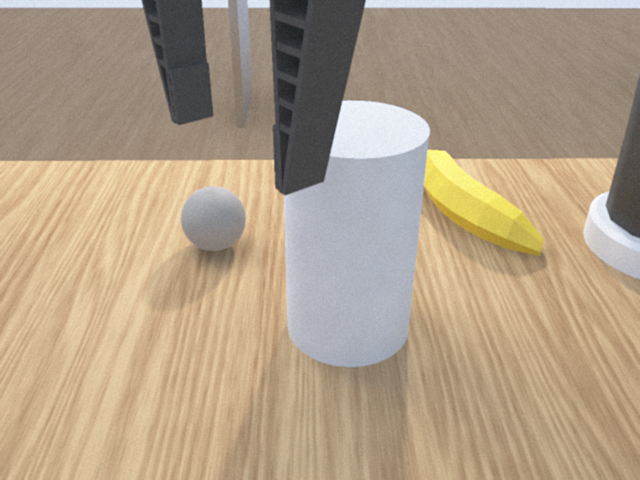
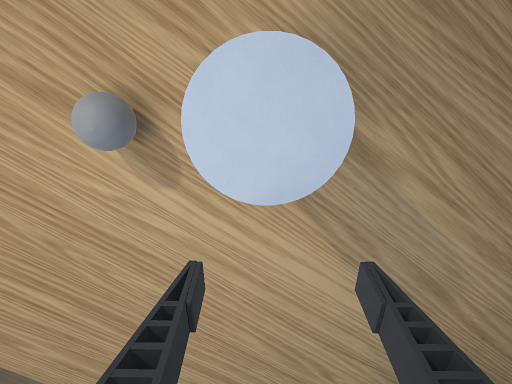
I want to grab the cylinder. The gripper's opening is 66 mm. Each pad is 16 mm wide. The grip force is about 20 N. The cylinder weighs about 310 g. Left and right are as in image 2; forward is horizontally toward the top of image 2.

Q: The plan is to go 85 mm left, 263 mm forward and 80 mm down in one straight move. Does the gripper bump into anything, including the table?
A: Yes.
